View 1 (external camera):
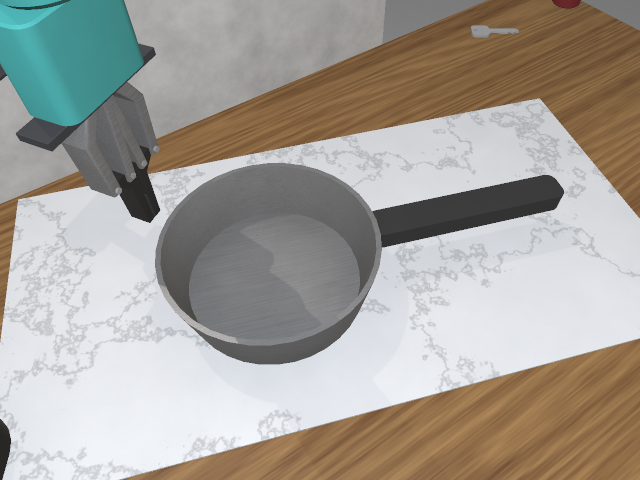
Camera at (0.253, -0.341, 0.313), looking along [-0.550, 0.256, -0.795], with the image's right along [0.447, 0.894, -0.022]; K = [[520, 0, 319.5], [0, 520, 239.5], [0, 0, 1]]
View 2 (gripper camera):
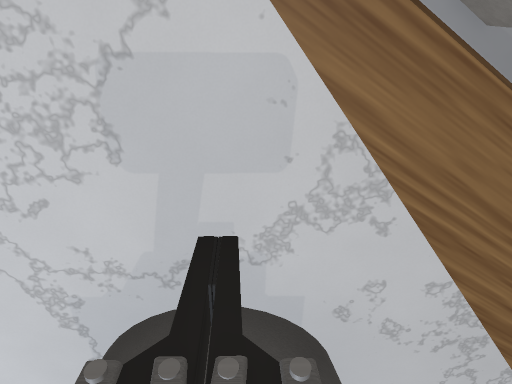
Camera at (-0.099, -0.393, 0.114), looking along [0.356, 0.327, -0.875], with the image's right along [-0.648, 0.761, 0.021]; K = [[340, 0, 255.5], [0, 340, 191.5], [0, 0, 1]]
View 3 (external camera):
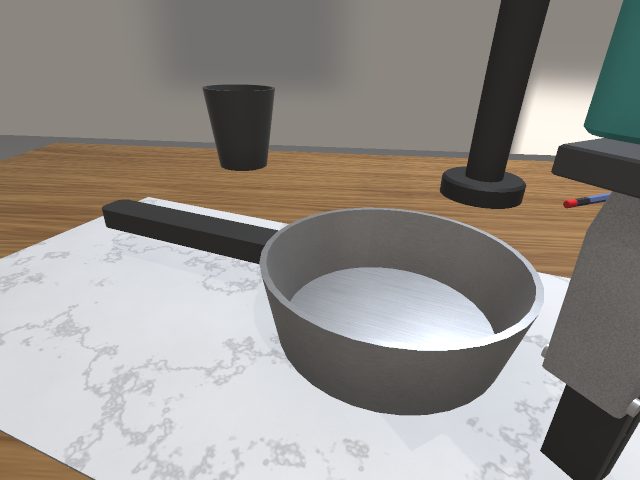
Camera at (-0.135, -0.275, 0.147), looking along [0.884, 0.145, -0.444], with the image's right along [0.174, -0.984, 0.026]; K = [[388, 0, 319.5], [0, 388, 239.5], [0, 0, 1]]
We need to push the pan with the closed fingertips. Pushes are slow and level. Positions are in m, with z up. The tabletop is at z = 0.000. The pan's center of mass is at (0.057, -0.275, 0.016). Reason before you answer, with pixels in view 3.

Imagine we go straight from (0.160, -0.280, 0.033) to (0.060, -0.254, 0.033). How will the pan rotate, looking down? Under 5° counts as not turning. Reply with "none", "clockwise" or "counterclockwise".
Center of mass: (371, 297)
Path: (386, 208) to (338, 266)
Looking along the push, its line passes 0.021 m right of the center of mass.
Pushing on the right turns it counterclockwise.
Answer: counterclockwise
